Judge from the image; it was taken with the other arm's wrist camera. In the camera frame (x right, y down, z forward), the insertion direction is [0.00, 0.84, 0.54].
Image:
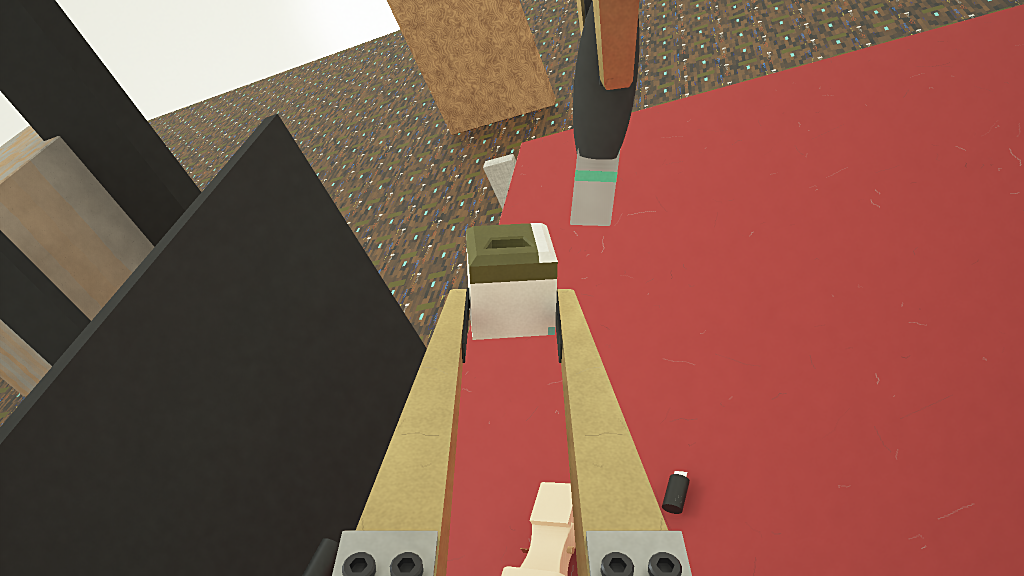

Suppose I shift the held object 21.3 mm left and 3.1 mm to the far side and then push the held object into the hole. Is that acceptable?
Not yet. Swing the held object's rear end 4° left and 10° to the near side, pivoting on its tip. Then make that move, and guide it straight in.

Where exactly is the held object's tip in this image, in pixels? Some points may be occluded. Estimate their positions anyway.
(588, 223)

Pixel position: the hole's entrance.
(508, 242)

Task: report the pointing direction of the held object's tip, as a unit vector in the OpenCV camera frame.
[-0.07, 0.92, 0.39]

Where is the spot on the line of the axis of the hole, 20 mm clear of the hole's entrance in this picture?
(507, 173)

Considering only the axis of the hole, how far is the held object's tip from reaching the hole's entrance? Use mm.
7.9 mm

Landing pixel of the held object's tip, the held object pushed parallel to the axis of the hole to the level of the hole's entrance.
(587, 249)

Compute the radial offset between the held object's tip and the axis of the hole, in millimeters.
21.5
